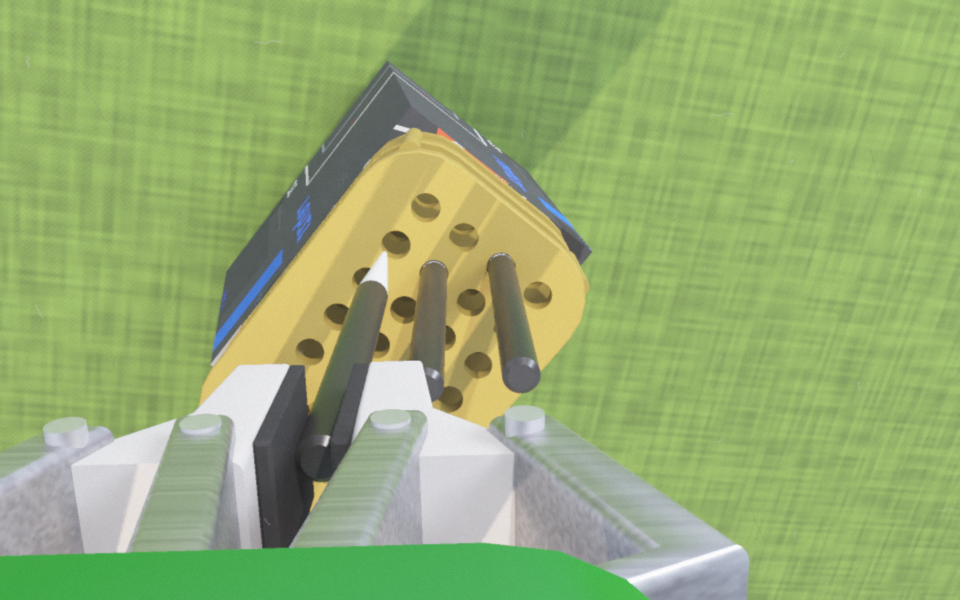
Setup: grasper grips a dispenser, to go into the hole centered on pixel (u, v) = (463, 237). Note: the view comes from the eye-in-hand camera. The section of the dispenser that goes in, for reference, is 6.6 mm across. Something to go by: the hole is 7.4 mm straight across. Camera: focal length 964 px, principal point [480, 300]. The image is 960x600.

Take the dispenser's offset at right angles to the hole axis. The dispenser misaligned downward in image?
Yes
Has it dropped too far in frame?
Yes
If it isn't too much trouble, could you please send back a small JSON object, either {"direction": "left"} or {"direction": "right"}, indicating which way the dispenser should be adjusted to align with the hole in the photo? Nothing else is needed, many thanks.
{"direction": "right"}
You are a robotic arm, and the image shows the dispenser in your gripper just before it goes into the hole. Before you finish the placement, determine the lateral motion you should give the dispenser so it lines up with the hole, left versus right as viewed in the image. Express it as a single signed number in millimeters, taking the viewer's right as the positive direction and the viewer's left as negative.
+19.2 mm
